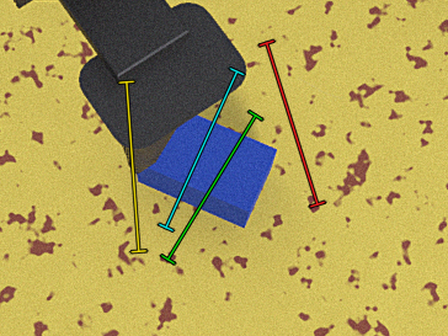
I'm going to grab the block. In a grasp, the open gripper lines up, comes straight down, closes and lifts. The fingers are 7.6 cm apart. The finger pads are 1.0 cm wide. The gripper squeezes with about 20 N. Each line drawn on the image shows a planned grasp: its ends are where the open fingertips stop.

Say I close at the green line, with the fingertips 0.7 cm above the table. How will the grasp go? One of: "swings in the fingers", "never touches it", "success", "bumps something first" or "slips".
success
